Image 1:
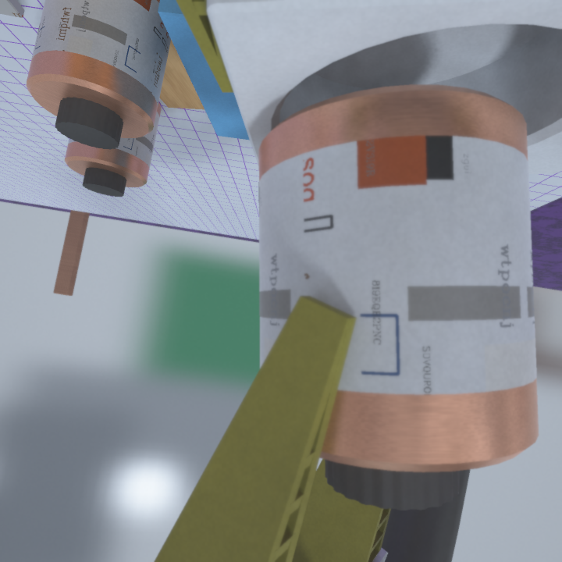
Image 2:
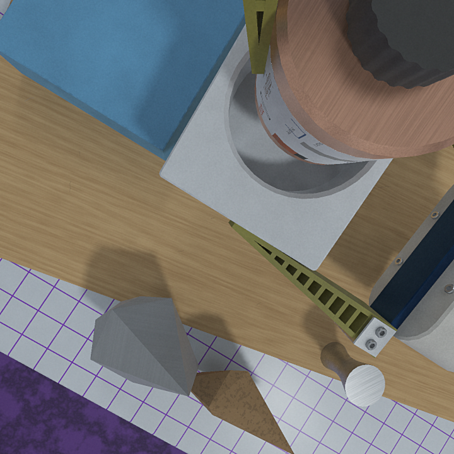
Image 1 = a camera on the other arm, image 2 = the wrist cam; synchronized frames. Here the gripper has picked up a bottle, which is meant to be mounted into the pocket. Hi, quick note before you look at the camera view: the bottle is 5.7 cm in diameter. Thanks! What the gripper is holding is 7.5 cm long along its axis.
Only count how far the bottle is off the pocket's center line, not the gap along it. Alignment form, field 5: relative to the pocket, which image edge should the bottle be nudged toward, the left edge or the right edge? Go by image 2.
Left edge

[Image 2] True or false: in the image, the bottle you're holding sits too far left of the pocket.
False

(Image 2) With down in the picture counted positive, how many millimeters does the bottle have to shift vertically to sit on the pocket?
7.6 mm

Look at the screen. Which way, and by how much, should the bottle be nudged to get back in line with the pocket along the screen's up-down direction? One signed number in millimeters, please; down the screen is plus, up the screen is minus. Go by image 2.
+7.6 mm

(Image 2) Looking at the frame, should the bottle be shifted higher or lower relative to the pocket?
Lower
